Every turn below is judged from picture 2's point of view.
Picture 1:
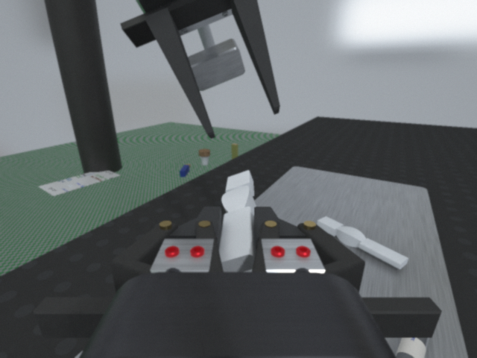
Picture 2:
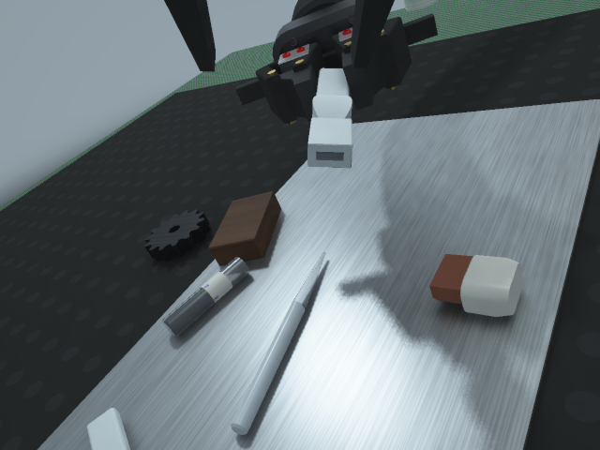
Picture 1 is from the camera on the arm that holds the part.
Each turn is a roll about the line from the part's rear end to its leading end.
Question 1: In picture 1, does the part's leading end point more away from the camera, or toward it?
Away

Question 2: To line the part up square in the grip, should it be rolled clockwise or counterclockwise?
Counterclockwise

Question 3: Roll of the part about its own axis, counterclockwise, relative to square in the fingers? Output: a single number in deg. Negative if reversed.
-21
